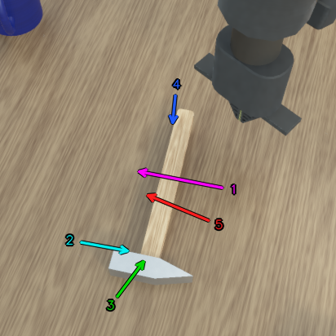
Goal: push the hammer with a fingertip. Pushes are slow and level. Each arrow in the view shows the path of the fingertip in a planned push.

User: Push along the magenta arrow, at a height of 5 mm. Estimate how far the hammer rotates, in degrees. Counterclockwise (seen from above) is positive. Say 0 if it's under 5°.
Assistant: 27
